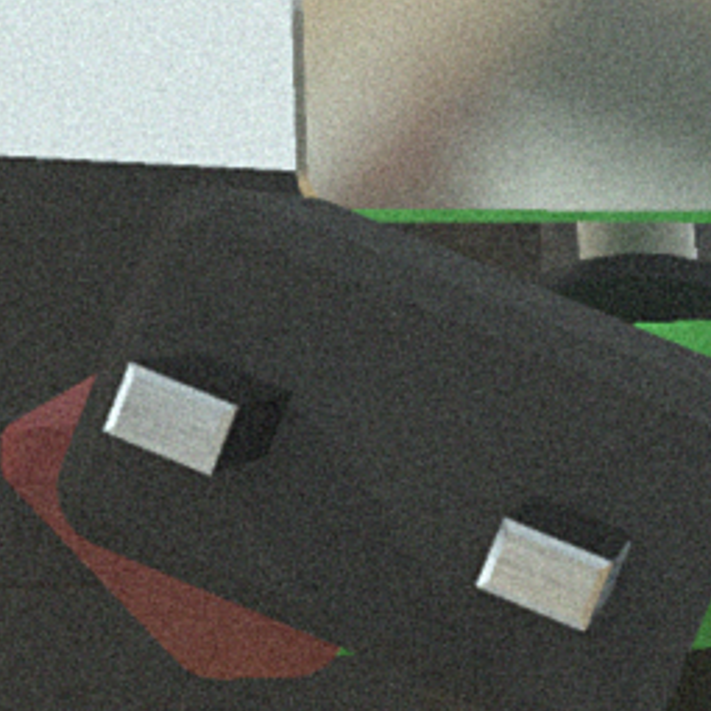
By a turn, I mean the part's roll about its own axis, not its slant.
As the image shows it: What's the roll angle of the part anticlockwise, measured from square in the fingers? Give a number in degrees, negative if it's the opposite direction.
-24

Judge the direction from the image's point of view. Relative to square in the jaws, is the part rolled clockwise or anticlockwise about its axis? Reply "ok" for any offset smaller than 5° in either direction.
clockwise

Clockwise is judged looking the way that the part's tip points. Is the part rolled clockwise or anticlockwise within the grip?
anticlockwise
